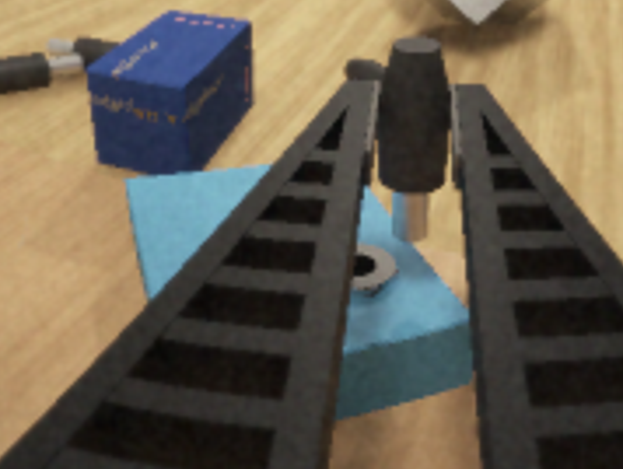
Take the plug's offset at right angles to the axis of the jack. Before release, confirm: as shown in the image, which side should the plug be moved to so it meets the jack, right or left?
Left

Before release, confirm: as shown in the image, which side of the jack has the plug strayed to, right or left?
Right

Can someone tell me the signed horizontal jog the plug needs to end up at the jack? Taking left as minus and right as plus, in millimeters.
-8 mm
